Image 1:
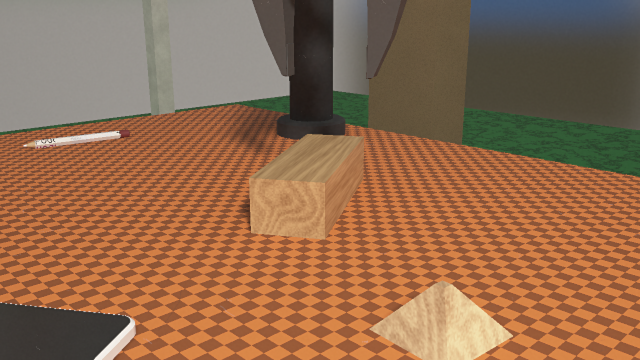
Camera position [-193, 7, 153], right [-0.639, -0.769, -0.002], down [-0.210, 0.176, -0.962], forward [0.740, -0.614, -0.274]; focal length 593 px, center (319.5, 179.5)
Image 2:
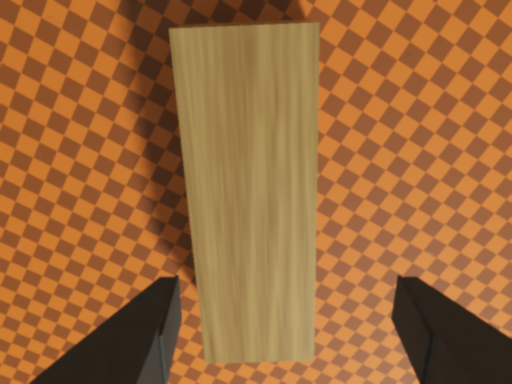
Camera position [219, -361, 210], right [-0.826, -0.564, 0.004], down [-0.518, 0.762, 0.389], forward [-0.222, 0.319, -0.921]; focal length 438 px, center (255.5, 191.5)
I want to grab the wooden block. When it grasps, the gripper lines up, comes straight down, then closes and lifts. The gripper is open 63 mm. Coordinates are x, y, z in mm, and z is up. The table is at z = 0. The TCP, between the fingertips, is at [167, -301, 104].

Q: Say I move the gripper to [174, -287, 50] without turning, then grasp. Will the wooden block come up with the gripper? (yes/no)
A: no

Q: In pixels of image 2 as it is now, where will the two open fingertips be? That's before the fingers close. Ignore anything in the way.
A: [167, 232] and [319, 232]

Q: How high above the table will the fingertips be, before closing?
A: 50 mm

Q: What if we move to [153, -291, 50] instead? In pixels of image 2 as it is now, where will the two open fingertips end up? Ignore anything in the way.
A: [215, 251] and [364, 251]

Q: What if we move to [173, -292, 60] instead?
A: [172, 238] and [334, 238]
